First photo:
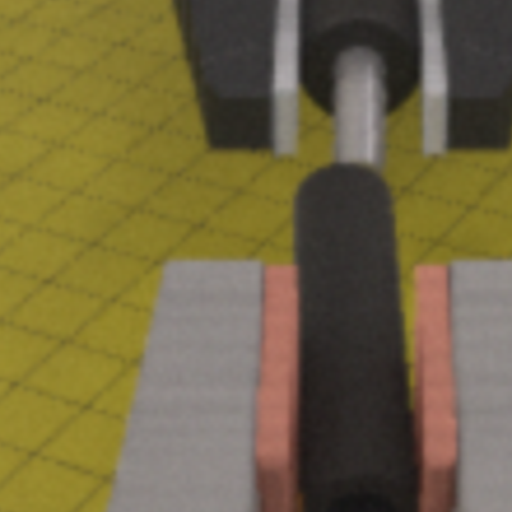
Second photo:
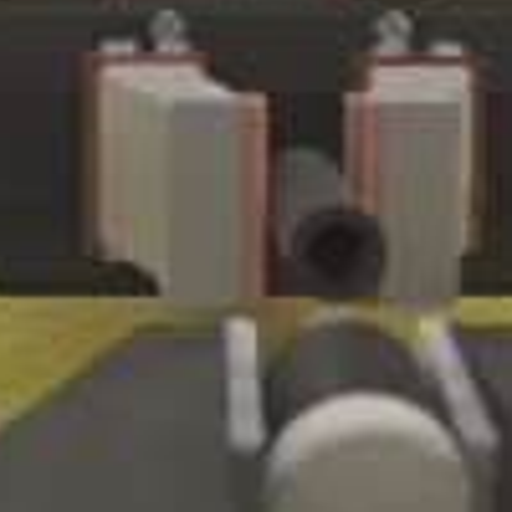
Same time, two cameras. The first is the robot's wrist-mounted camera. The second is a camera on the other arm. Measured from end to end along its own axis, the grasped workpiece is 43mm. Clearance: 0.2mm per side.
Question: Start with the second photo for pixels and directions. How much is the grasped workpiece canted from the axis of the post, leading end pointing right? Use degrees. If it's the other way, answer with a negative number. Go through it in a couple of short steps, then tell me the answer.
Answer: Leading end at [338, 254]
30 mm back along its center line: [311, 206]
If it were straight, that would be at [321, 197]
The difference has a component of 10.6 px left
At about 9.58 px/mm, that's 10.6 / 9.58 = 1.1 mm
Its back end leans asin(1.1 / 30) = 2° that way, so its leading end points right
Answer: 2
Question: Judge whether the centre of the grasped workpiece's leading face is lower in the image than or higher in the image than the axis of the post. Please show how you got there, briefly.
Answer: Leading end at [338, 254], post at [327, 332]
Gap along the axis ≈ 11.9 mm
Pushed straight on, it lands at [346, 282]
Its miss has a component of 50.5 px toward the top of the picture
Scale that way ≈ 11.39 px/mm
Offset = 50.5 / 11.39 = 4.4 mm
Answer: higher
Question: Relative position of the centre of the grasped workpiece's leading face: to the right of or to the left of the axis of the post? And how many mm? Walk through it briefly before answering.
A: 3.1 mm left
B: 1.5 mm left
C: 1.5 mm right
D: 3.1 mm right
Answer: Leading end at [338, 254], post at [327, 332]
Gap along the axis ≈ 11.9 mm
Pushed straight on, it lands at [346, 282]
Its miss has a component of 18.0 px right
Scale that way ≈ 11.67 px/mm
Offset = 18.0 / 11.67 = 1.5 mm
Answer: C
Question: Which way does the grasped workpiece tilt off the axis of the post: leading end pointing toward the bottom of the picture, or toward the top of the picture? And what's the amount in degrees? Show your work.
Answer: Leading end at [338, 254]
30 mm back along its center line: [311, 206]
If it were straight, that would be at [321, 197]
The difference has a component of 8.2 px toward the bottom of the picture
At about 9.44 px/mm, that's 8.2 / 9.44 = 0.9 mm
Its back end leans asin(0.9 / 30) = 2° that way, so its leading end points toward the top of the picture
Answer: 2° up
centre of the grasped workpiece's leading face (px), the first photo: [343, 203]
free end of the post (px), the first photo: [359, 178]
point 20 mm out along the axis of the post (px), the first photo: [359, 294]
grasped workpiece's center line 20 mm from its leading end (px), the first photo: [350, 335]
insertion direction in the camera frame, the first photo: [0.00, -0.60, 0.80]
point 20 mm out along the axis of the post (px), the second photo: [316, 283]
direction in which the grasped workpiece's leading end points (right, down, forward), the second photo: [0.05, 0.17, -0.98]
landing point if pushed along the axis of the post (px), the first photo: [343, 138]
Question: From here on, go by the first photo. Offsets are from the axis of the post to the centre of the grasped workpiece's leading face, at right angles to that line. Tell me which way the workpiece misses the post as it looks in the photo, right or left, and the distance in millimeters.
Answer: Left, 1.5 millimeters
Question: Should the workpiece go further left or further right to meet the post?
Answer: right
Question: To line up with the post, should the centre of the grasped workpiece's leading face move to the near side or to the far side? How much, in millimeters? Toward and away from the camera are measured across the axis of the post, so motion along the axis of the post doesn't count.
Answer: 4.4 mm to the far side
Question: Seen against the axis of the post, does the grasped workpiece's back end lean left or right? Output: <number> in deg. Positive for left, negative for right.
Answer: -2
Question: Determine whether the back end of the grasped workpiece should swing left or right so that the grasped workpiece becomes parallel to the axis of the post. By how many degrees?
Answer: 2° left
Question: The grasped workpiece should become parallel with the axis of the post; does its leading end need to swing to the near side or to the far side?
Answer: far side
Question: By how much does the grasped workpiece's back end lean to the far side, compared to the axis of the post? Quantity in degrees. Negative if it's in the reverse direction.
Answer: 2
